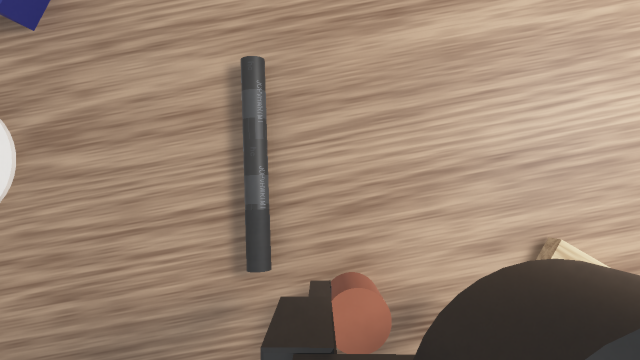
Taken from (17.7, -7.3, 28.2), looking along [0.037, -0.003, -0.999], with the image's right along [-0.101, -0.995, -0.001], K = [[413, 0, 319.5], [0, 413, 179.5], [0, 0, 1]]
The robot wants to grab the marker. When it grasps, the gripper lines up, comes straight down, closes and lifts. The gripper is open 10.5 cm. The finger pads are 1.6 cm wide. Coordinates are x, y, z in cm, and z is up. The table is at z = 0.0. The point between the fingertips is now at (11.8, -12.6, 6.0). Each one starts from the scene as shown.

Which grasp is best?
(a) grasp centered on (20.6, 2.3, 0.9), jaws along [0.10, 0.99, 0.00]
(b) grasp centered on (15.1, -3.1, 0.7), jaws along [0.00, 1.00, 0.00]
(b)
